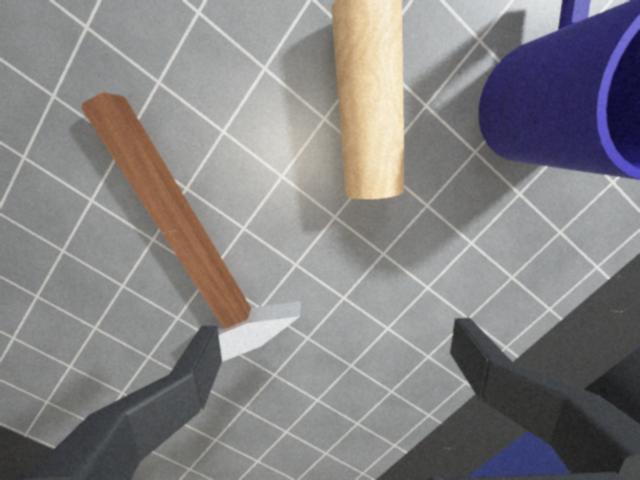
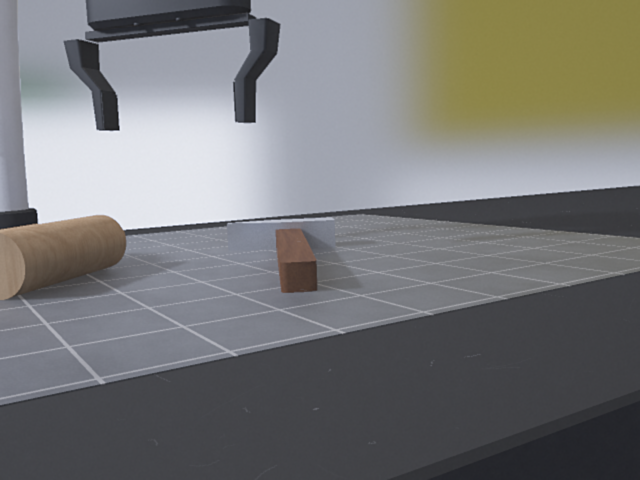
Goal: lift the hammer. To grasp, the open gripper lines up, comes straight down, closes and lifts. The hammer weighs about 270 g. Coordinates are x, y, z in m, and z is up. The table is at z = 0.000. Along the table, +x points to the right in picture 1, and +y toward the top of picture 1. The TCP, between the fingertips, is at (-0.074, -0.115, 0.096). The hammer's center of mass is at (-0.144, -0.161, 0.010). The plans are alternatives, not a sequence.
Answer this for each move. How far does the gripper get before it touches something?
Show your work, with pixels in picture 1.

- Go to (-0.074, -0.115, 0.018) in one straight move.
Path of the gripper's tip: (337, 339) to (327, 269)
Height above the table: 0.096 m to 0.018 m
Nothing is in the way.
Answer: All the way

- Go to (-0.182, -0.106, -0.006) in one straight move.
Path of the gripper's tip: (337, 339) to (181, 245)
Height above the table: 0.096 m to -0.006 m
After 0.142 m, a finger hits the table at (109, 238).
Answer: About 0.142 m
